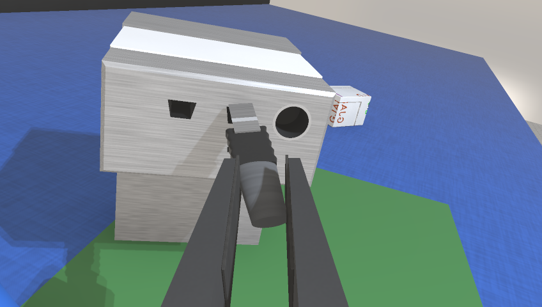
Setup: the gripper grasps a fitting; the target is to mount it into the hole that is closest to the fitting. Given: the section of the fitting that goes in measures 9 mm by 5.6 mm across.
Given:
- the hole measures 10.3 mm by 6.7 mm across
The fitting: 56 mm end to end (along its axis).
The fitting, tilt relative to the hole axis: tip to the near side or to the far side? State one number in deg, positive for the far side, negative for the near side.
-12

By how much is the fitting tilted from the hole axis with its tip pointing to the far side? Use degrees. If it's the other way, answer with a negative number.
-12

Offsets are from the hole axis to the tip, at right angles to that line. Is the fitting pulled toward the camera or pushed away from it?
pulled

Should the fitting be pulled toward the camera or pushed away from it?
pushed

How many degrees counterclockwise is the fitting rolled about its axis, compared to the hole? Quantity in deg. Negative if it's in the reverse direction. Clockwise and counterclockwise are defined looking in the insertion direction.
11

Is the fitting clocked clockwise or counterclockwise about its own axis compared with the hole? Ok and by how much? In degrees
11° counterclockwise
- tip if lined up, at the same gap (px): (239, 117)
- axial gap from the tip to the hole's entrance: 1 mm
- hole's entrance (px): (238, 116)
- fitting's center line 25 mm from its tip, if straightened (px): (249, 137)
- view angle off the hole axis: 23°
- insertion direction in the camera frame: [-0.19, -0.46, 0.87]
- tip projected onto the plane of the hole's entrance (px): (239, 108)

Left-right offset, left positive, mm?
-1 mm

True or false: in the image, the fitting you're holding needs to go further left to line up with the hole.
True
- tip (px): (240, 109)
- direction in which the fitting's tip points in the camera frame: [-0.21, -0.62, 0.75]
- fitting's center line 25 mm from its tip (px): (251, 150)
